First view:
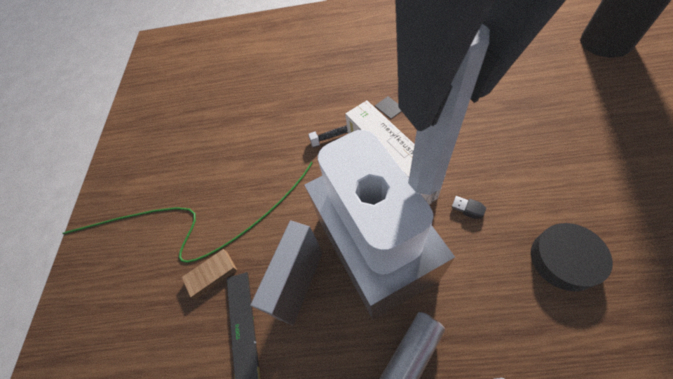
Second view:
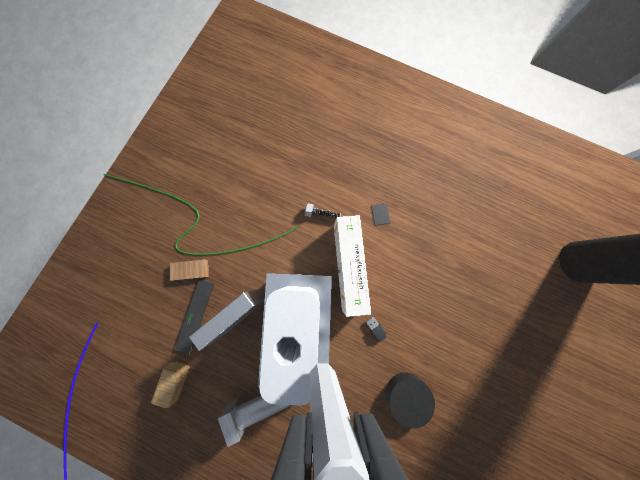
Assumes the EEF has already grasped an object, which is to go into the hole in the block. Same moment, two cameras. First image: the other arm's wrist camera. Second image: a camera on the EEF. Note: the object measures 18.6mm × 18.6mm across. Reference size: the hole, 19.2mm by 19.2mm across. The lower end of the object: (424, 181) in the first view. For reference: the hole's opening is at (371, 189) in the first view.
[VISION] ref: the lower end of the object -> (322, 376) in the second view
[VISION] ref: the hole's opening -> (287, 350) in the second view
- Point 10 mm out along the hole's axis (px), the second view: (285, 355)
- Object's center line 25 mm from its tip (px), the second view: (325, 393)
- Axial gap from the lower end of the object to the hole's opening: 7 mm
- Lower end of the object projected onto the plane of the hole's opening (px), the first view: (423, 187)
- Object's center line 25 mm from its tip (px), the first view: (431, 155)
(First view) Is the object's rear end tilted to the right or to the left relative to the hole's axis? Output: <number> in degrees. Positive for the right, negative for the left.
1
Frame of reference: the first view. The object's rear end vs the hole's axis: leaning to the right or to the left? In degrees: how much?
1° right
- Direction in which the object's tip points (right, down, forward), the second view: [-0.06, 0.18, 0.98]
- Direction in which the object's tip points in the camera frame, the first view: [0.10, 0.53, 0.84]
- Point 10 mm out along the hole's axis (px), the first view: (371, 181)
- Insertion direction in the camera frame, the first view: [0.12, 0.49, 0.86]
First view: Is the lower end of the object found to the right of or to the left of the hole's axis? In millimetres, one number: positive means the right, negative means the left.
31
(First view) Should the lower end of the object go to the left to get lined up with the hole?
Yes
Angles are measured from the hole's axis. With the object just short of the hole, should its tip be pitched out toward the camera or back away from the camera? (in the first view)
Back away from the camera
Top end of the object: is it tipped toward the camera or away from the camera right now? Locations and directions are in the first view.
away
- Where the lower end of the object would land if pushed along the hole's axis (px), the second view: (322, 372)
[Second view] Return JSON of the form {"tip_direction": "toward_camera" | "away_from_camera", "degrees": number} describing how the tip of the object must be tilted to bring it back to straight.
{"tip_direction": "toward_camera", "degrees": 2}
